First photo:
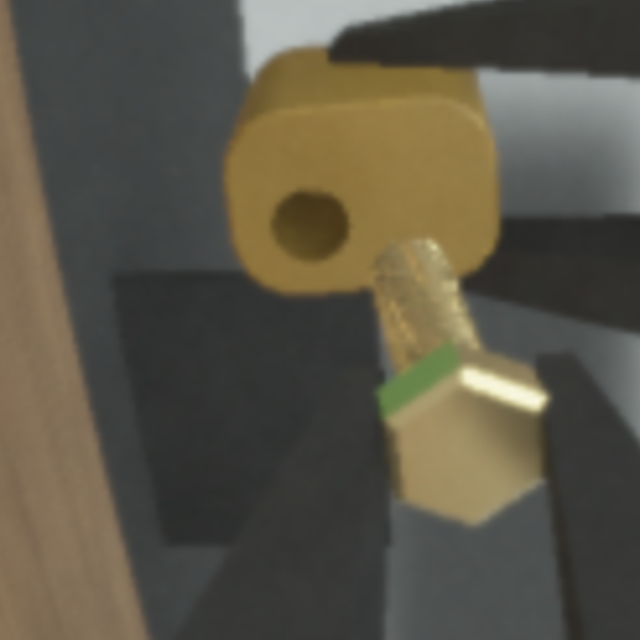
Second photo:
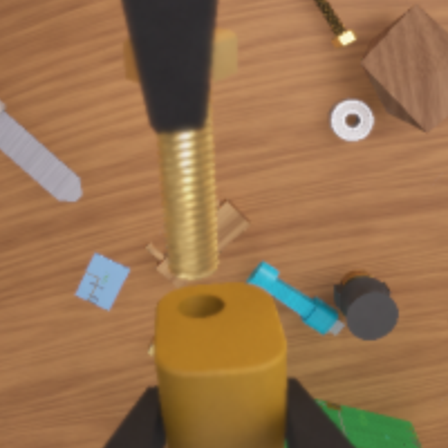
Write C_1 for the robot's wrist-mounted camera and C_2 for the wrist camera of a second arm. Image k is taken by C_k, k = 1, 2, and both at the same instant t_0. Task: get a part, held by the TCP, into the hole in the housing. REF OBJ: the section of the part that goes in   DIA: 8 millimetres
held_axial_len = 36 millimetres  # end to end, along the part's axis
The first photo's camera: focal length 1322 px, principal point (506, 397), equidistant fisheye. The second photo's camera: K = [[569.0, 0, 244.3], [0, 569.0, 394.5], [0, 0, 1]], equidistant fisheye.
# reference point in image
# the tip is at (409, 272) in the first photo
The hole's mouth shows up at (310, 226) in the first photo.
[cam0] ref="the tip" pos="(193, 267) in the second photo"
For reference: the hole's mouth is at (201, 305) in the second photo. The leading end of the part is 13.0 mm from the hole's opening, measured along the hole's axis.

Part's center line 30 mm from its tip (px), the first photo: (457, 417)
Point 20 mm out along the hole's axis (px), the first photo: (300, 304)
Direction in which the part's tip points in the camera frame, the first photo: [-0.19, -0.47, 0.86]
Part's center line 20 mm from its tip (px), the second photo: (185, 145)
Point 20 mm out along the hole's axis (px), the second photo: (193, 202)
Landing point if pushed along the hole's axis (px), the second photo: (198, 337)
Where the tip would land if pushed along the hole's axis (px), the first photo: (407, 224)

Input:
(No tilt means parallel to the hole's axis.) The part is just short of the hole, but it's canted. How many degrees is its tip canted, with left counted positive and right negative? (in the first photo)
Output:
+6°

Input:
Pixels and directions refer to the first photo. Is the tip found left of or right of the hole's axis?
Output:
Right

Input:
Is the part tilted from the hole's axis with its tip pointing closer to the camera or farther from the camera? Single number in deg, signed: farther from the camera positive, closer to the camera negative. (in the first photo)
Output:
+1

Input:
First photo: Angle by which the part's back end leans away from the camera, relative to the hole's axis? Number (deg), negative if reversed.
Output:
-1
